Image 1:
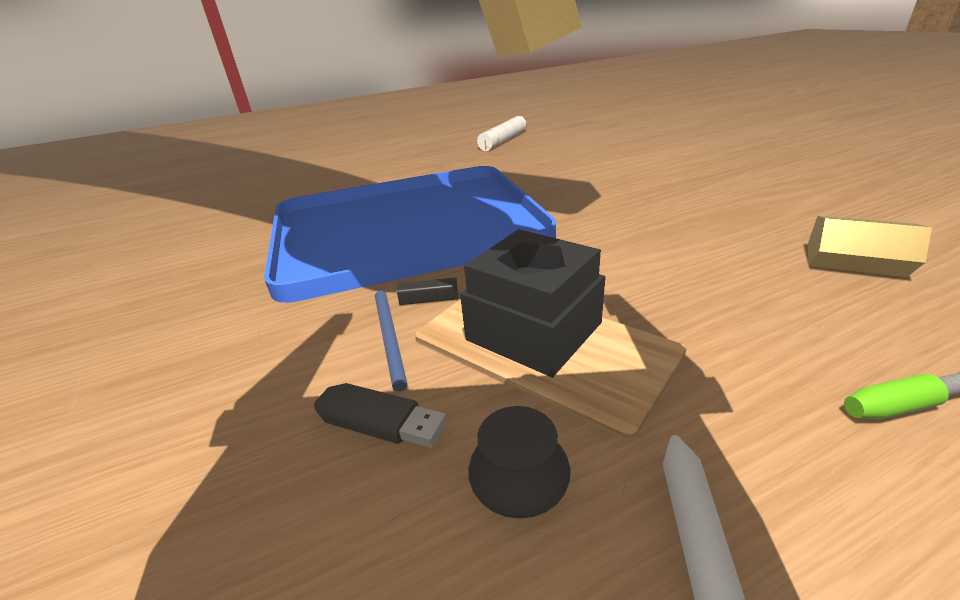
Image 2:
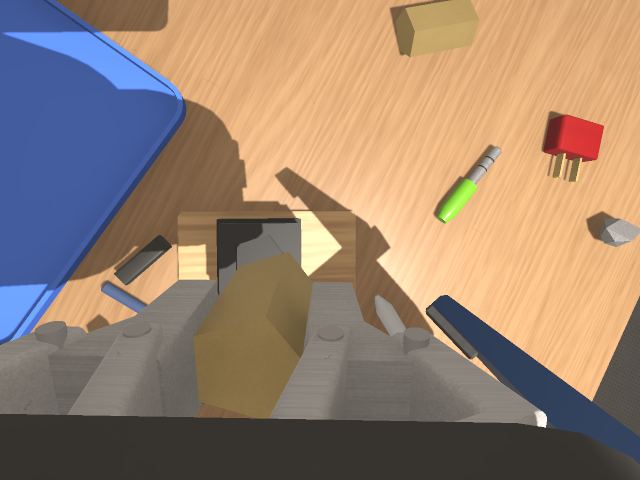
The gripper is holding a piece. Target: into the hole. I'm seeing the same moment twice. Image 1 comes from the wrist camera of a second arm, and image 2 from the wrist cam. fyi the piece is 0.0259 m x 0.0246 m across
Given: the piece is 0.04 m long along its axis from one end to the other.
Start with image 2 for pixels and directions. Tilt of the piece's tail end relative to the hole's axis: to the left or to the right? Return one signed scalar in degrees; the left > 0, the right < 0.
11
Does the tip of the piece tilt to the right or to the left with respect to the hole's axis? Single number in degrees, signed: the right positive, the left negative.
11
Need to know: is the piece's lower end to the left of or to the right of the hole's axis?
Right
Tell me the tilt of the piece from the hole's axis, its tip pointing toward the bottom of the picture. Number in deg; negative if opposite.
-14
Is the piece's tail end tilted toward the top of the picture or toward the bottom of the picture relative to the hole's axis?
Down
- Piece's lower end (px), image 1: (540, 38)
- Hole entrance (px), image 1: (532, 257)
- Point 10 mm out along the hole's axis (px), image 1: (532, 234)
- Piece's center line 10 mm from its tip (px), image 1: (530, 1)
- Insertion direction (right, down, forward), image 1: [0.07, 0.83, 0.55]
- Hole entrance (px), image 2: (260, 262)
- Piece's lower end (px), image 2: (276, 290)
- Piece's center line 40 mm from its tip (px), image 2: (247, 369)
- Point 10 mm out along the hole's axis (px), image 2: (260, 264)
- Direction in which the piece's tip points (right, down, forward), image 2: [0.00, -0.27, 0.96]
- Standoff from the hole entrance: 74.6 mm
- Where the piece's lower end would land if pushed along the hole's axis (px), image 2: (268, 261)
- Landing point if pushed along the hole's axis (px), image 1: (542, 260)
